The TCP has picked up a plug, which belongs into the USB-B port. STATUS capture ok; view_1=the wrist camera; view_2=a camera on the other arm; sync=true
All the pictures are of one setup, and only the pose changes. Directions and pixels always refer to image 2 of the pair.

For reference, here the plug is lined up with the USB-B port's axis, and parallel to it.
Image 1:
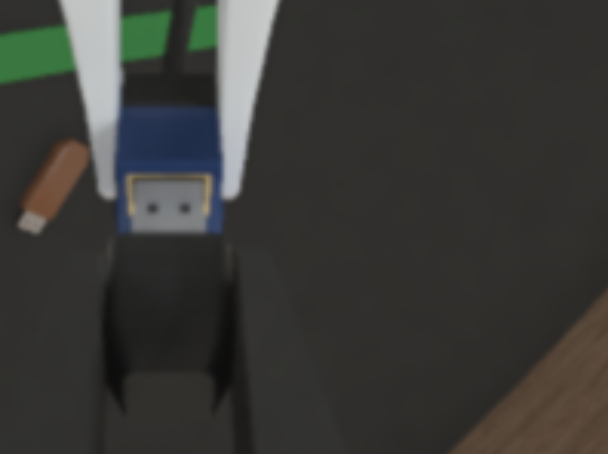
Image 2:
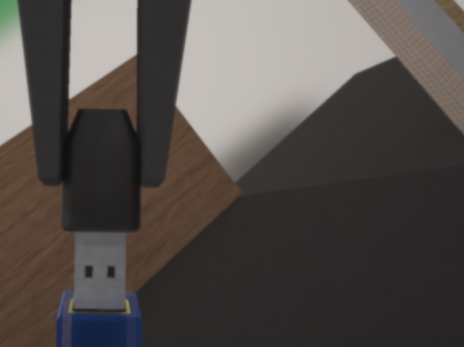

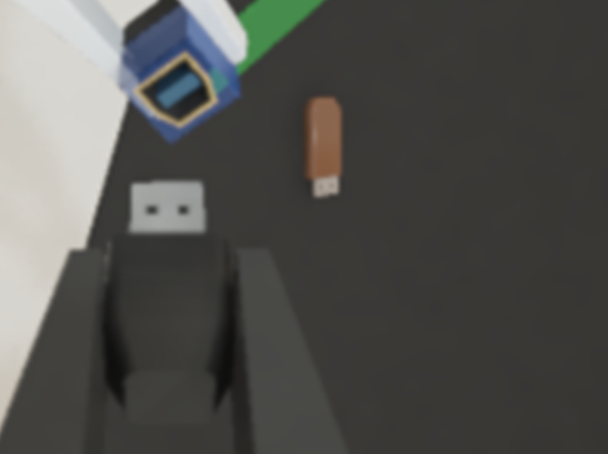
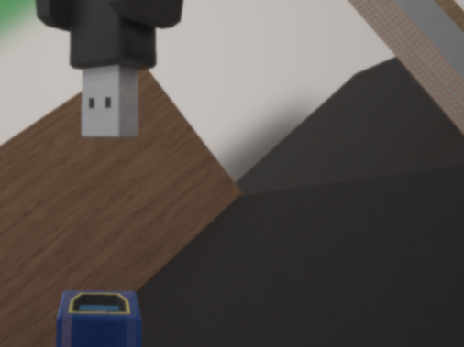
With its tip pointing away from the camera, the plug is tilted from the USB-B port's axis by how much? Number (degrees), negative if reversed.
0

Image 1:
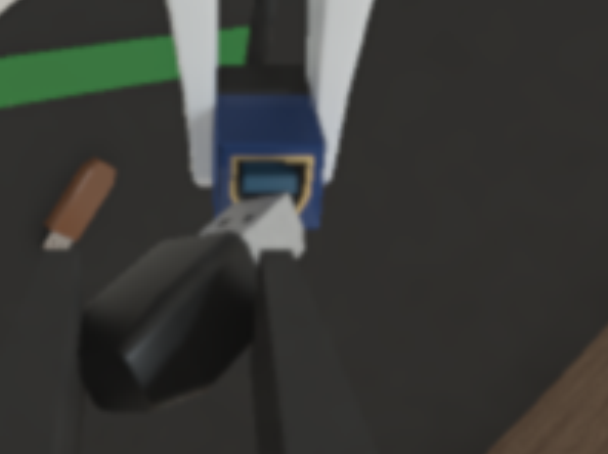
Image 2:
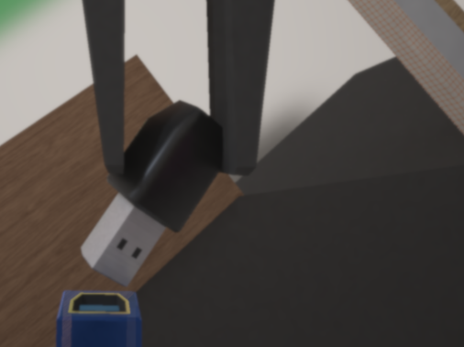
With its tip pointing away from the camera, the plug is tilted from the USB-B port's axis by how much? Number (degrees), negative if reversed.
-1

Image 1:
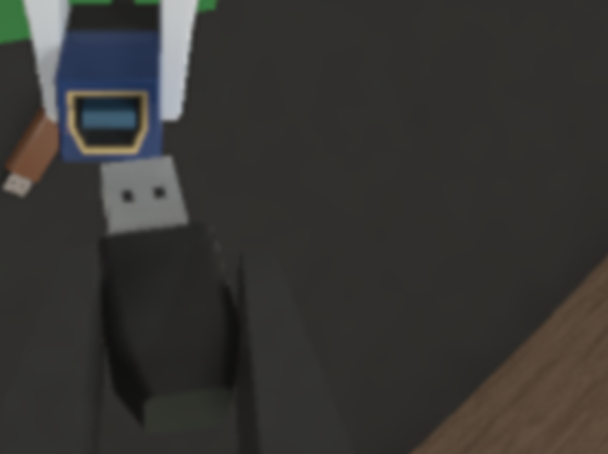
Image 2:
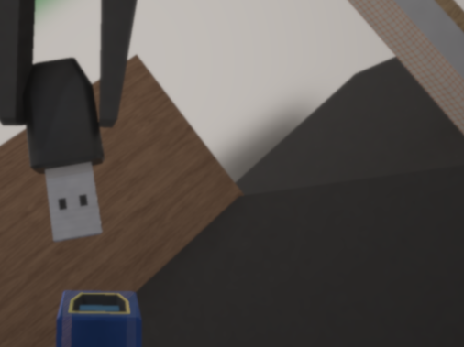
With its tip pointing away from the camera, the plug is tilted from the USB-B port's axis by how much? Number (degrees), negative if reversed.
-10
